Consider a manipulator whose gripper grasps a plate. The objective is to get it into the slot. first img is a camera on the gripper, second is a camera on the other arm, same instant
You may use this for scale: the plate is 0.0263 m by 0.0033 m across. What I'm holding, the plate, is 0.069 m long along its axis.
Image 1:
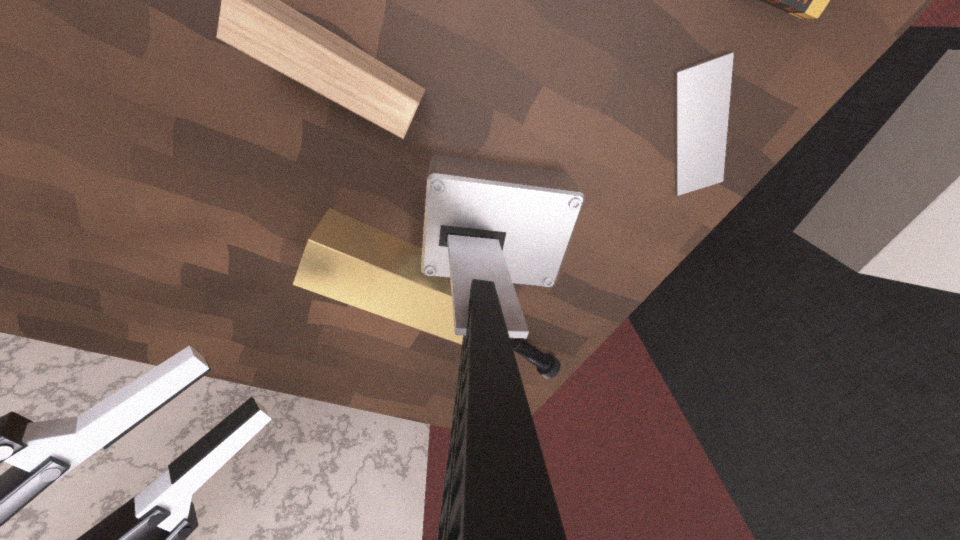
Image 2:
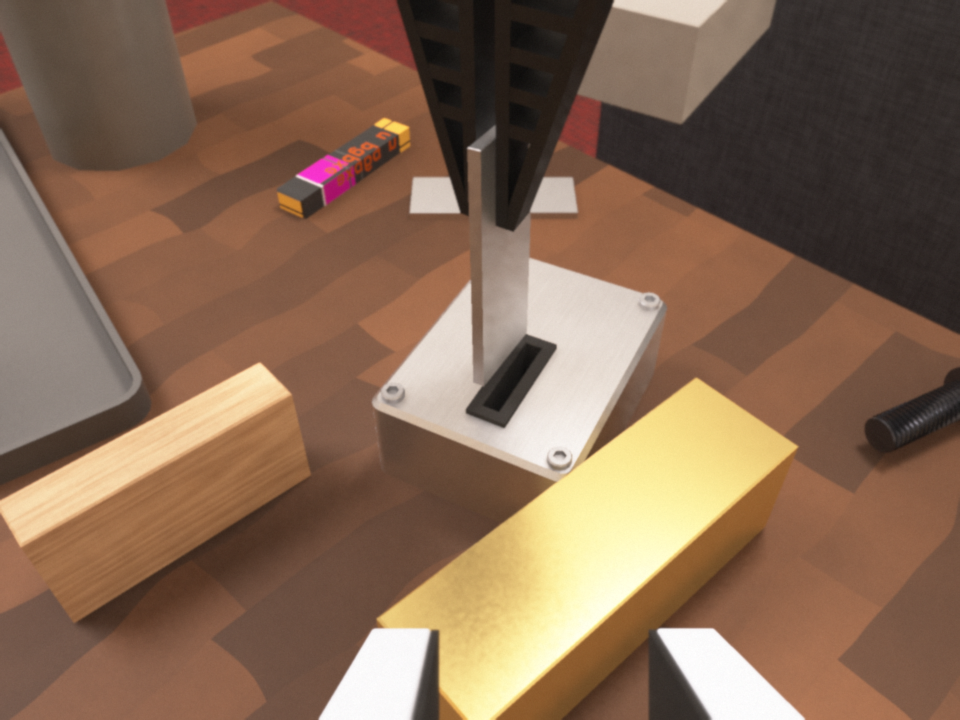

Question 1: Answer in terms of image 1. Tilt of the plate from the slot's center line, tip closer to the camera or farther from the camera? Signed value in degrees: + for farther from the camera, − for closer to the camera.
2
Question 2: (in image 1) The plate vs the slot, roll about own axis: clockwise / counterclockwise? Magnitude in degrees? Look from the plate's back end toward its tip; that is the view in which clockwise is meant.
1 degree clockwise
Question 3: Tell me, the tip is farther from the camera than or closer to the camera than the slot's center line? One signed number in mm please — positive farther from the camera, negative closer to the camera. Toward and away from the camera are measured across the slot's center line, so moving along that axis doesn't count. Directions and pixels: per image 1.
-3.7
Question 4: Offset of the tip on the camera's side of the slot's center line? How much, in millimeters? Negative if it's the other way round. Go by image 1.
3.7
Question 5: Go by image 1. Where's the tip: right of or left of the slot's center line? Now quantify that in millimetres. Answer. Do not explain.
0.3 mm right
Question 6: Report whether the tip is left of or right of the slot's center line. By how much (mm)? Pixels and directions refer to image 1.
0.3 mm right
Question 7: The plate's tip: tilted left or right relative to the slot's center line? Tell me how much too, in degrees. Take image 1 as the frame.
4 degrees left
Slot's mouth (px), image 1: [472, 239]
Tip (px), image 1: [472, 239]
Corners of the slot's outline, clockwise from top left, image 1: [446, 232], [498, 238], [497, 246], [445, 241]
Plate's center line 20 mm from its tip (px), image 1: [477, 260]
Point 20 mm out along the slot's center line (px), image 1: [473, 260]
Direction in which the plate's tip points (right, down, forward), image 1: [-0.12, -0.55, 0.83]
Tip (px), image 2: [501, 357]
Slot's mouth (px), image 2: [513, 375]
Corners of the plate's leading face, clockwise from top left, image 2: [516, 329], [527, 332], [483, 387], [473, 383]
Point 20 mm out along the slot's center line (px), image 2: [514, 323]
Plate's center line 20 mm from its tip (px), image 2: [501, 299]
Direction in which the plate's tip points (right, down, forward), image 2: [0.01, 0.75, 0.66]
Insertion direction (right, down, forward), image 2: [0.00, 0.71, 0.71]
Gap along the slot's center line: 6.0 mm
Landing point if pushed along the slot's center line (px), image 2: [500, 372]
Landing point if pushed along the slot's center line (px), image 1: [472, 233]
